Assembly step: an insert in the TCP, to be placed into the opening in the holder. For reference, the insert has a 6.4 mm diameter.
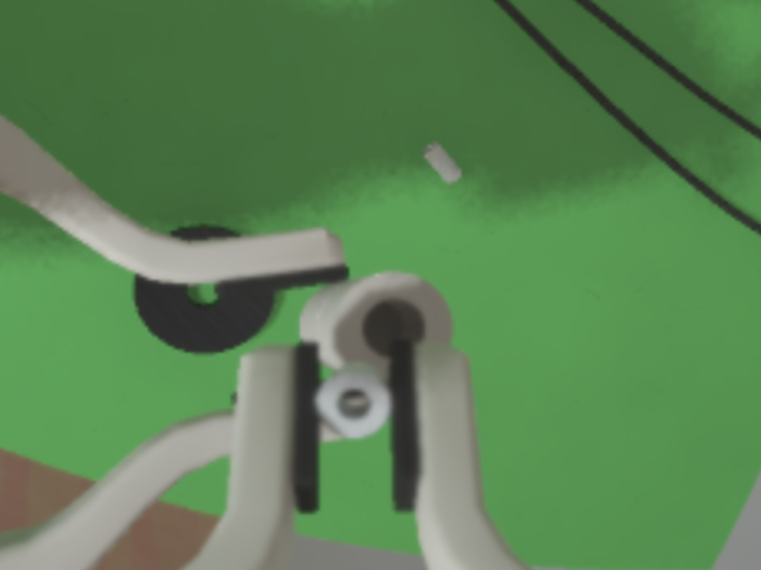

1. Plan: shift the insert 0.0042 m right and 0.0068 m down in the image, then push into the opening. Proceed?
No. That move goes the wrong way. Tilt the insert's rear end 11.6° right, pivoting on its tip. Shift the insert 0.0042 m right and 0.0068 m up in the image. Then slide it straight in.
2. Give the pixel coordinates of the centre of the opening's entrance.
(394, 328)
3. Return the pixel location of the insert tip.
(357, 391)
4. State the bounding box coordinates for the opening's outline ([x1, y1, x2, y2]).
[362, 298, 425, 358]
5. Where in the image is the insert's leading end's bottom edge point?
(357, 421)
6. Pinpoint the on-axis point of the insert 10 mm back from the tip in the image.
(355, 400)
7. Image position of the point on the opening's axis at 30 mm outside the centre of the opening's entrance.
(481, 330)
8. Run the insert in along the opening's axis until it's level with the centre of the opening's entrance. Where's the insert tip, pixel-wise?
(353, 390)
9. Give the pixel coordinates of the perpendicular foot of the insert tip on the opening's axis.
(398, 328)
